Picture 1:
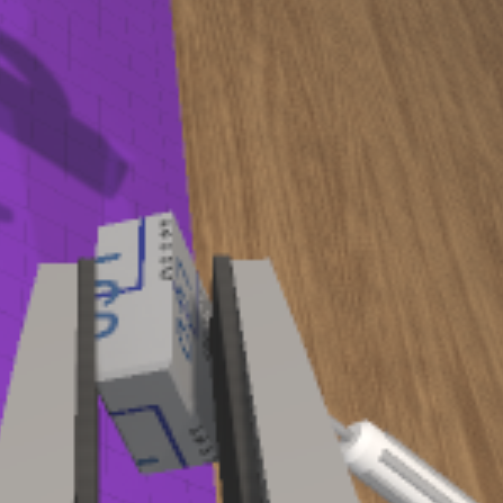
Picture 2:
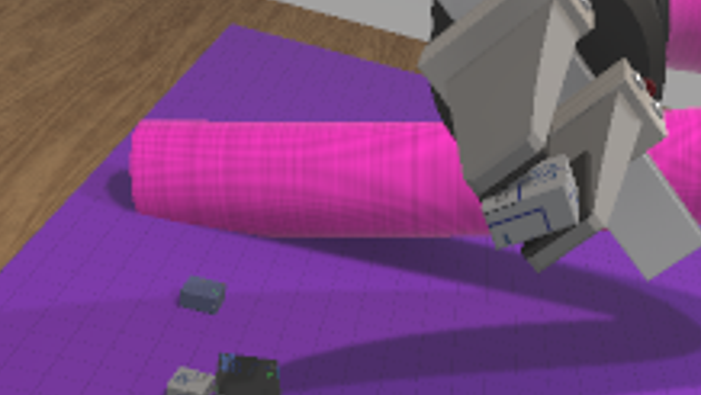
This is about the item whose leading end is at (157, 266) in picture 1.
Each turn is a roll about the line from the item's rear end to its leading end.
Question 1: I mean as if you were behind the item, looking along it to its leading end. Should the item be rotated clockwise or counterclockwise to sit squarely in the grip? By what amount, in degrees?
clockwise, 18°
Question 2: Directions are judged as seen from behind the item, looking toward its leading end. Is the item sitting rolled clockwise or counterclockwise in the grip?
counterclockwise
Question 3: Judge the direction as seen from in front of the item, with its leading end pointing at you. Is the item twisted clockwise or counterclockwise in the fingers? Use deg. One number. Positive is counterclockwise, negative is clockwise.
-18
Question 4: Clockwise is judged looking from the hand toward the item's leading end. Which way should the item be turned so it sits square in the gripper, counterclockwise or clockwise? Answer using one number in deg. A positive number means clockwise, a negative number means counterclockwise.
18
